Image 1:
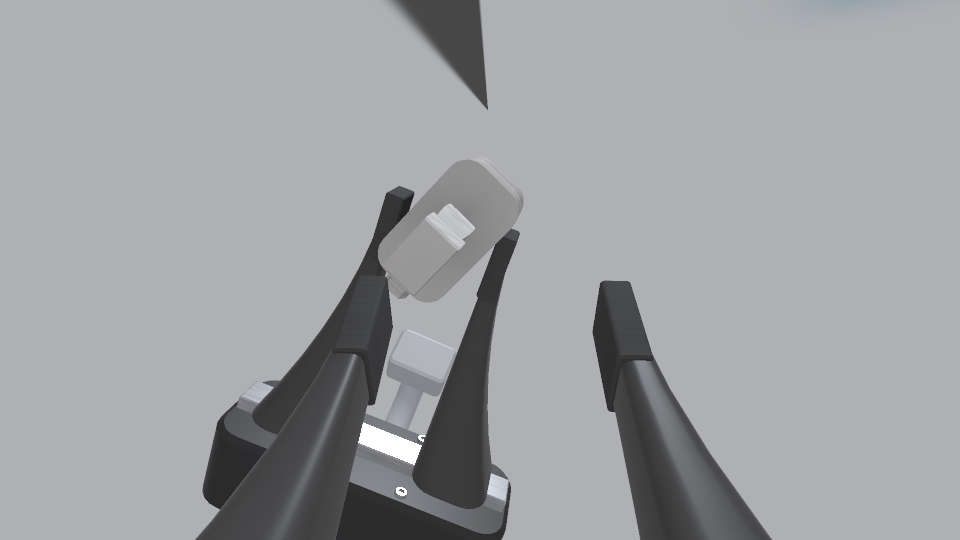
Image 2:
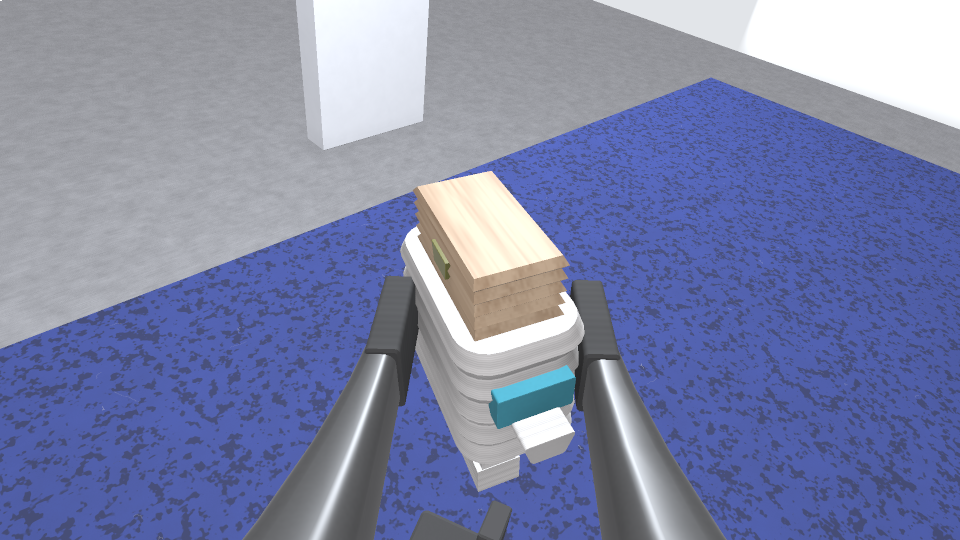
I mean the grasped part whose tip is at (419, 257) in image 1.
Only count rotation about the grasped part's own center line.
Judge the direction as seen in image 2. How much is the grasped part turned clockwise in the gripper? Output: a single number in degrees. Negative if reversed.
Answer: -24

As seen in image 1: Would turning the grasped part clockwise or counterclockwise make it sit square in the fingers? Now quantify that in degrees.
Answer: Counterclockwise, 24 deg

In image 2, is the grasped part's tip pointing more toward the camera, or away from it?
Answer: Away

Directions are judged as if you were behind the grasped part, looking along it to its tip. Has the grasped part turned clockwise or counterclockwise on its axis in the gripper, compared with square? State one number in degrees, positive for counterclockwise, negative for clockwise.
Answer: +24

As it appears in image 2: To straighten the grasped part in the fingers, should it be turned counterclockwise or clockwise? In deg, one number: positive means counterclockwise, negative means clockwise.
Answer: -24
